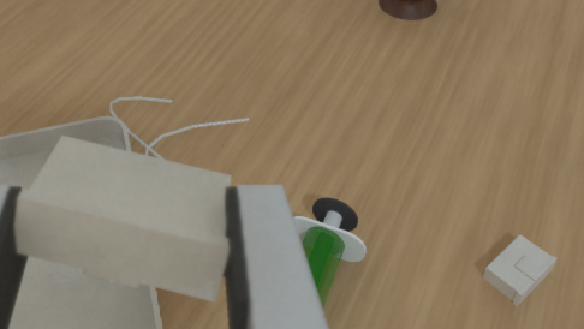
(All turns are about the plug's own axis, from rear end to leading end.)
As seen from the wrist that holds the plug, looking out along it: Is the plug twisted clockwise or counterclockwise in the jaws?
Clockwise
